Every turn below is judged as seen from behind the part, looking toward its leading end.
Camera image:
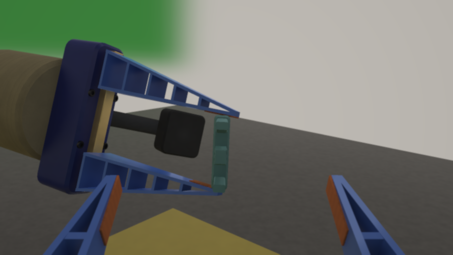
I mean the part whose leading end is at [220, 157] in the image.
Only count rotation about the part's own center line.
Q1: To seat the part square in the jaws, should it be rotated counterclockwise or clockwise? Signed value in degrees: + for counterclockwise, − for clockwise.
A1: 10
